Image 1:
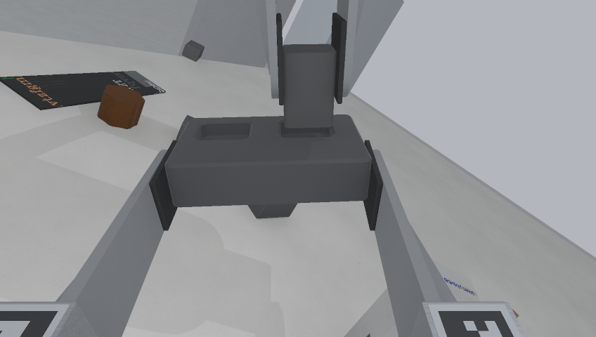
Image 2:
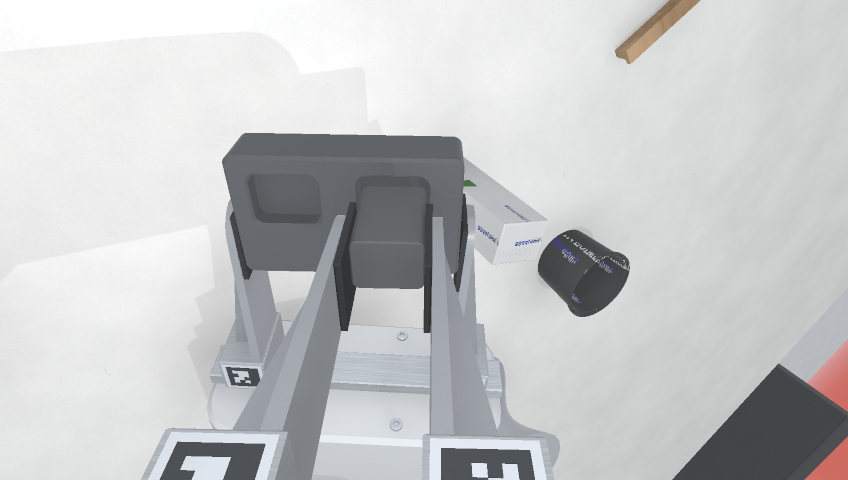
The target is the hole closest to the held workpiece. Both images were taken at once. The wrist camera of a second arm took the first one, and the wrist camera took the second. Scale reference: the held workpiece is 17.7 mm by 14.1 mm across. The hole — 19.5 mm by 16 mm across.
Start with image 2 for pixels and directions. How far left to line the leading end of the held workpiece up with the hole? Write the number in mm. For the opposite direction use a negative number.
1
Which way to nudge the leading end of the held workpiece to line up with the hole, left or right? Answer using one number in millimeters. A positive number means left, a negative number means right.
1
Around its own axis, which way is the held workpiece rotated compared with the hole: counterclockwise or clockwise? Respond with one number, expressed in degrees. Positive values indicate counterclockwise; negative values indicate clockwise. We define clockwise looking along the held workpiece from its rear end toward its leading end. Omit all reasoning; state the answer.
0
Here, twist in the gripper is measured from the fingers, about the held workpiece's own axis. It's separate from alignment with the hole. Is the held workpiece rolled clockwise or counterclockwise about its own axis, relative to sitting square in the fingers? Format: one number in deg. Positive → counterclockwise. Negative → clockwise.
0
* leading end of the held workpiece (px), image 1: (307, 121)
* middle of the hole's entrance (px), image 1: (305, 127)
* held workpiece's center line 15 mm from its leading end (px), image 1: (308, 81)
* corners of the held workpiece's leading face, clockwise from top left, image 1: (283, 114), (328, 113), (333, 128), (284, 129)
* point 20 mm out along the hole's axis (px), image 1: (306, 75)
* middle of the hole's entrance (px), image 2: (393, 203)
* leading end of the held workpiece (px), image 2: (394, 208)
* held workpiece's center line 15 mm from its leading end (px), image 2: (390, 238)
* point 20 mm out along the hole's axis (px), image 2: (387, 243)
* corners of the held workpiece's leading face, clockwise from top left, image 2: (361, 185), (426, 186), (425, 229), (364, 228)
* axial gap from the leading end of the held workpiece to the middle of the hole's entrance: 3 mm
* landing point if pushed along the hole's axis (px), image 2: (395, 203)
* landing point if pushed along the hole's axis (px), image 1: (307, 127)
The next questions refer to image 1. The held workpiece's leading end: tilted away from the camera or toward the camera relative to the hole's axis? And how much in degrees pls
0°
